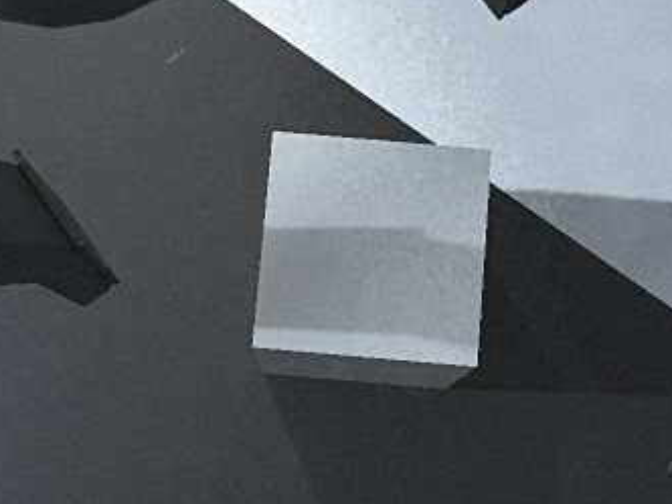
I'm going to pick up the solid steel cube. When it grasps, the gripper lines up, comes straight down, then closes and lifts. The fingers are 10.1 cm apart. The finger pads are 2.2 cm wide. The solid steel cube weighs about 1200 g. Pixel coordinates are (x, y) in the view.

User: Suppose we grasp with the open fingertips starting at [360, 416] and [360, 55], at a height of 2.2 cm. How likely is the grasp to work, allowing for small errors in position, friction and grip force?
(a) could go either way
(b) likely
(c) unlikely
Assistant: b
